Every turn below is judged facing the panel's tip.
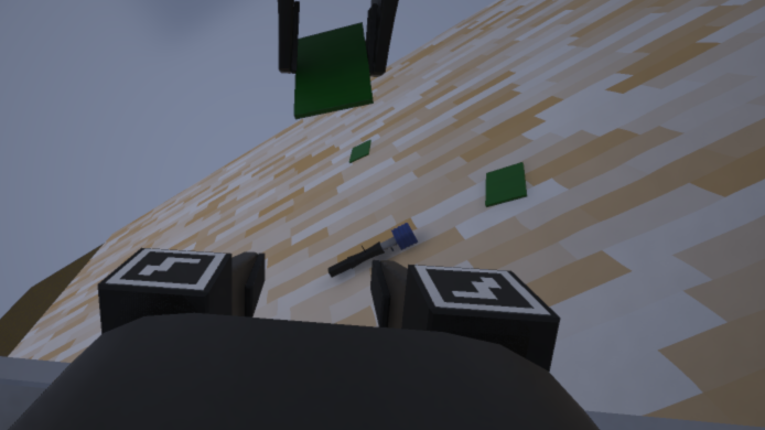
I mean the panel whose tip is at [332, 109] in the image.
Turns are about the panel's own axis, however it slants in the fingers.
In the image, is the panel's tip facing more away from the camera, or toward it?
toward

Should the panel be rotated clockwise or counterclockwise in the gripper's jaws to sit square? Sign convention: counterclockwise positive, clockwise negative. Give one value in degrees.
-18.2
